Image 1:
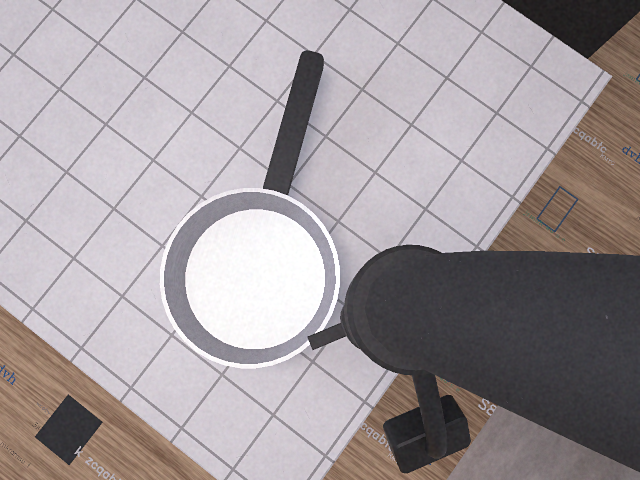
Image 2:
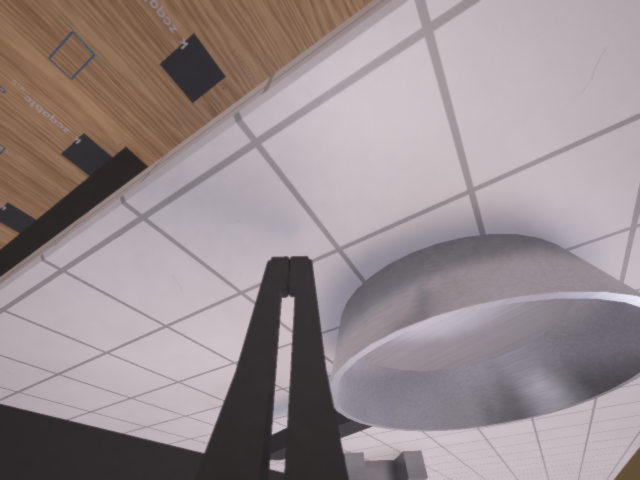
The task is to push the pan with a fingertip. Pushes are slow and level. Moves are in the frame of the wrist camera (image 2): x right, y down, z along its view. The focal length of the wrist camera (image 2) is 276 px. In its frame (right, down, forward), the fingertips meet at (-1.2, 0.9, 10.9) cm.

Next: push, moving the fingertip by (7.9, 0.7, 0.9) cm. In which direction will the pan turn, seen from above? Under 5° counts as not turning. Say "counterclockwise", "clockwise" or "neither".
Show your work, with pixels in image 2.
The push goes from (290, 261) to (478, 275).
In image 2, it goes mostly right.
The center of mass is at (444, 346). Projected to the push's height, it's at (446, 350).
The push's line passes above the center of mass.
Pushing right, above the center of mass, turns it clockwise.
Answer: clockwise
